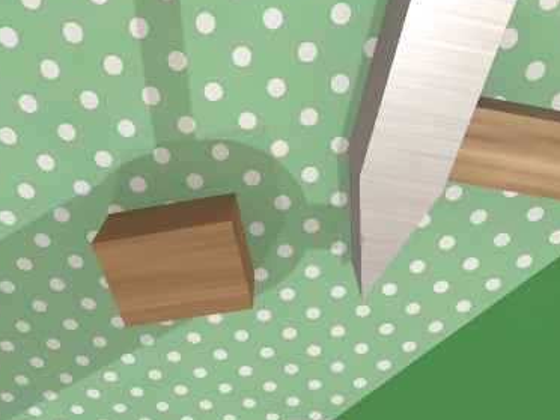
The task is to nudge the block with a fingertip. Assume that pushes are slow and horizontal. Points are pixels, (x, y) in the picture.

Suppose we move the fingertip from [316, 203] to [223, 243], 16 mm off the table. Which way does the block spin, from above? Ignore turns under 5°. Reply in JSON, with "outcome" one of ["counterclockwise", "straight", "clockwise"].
{"outcome": "straight"}
